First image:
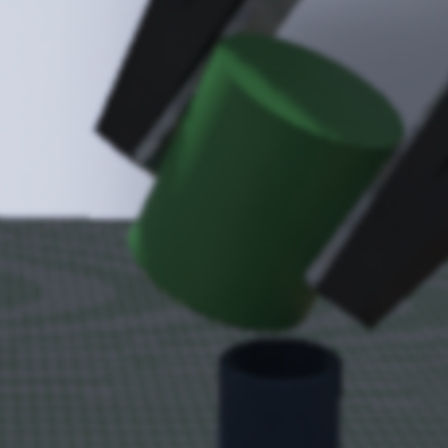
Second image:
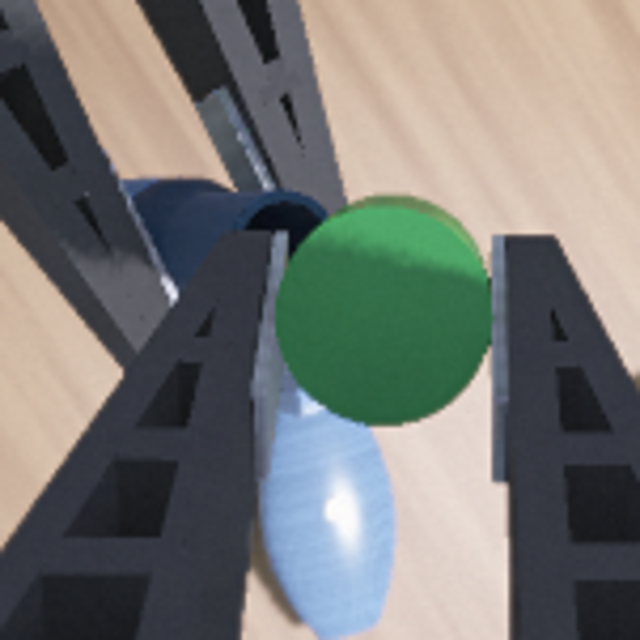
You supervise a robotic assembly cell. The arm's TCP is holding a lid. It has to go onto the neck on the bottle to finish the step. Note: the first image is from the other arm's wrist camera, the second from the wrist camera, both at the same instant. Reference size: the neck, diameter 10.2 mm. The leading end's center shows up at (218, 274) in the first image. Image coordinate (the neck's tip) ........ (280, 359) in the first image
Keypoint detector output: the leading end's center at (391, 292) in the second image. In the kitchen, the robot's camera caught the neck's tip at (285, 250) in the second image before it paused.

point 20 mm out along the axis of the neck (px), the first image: (286, 121)
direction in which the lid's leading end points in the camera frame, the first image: [-0.43, 0.80, 0.42]
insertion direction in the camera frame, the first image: [-0.03, 0.94, 0.33]
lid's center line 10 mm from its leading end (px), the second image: (387, 304)
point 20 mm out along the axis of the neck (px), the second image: (374, 255)
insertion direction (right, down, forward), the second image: [-0.40, 0.10, 0.91]
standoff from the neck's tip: 4.8 mm
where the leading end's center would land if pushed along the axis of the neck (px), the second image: (370, 290)
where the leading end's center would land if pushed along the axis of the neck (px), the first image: (218, 327)
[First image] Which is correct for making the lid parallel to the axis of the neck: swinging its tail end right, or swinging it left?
left
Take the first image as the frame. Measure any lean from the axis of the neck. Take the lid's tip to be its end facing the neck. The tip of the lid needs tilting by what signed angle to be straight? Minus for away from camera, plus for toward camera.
+9°
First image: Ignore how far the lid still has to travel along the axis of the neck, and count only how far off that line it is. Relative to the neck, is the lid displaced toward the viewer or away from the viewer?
Away from the viewer
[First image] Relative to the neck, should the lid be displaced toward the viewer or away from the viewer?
Toward the viewer
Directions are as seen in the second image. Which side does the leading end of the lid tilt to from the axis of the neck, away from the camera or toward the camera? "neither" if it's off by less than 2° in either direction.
away
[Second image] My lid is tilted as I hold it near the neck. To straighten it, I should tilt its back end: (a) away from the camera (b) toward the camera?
a
